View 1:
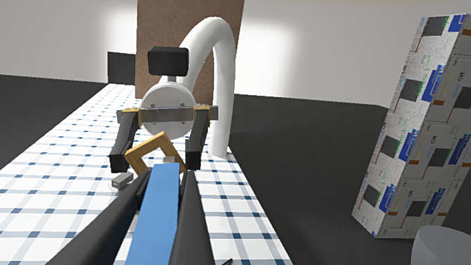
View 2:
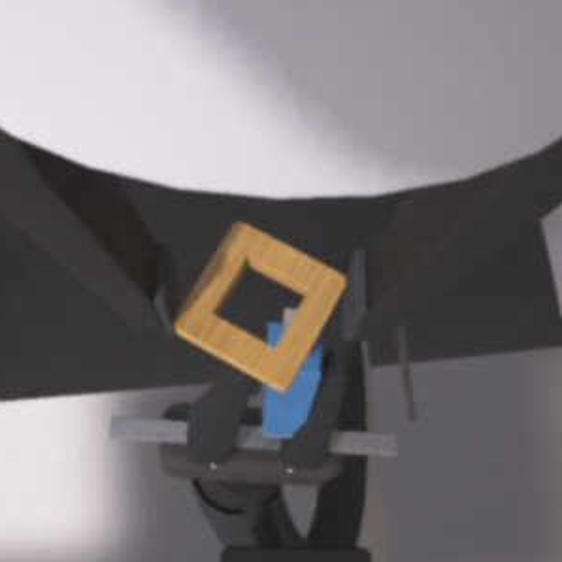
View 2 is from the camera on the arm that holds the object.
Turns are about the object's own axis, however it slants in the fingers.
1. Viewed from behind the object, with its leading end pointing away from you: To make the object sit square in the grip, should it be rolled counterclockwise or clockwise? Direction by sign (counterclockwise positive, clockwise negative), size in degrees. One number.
28
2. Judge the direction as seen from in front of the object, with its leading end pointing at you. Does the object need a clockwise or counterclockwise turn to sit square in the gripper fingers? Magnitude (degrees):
28 deg clockwise
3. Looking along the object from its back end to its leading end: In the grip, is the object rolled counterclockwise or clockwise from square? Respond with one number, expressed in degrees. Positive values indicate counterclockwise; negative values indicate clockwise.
-28
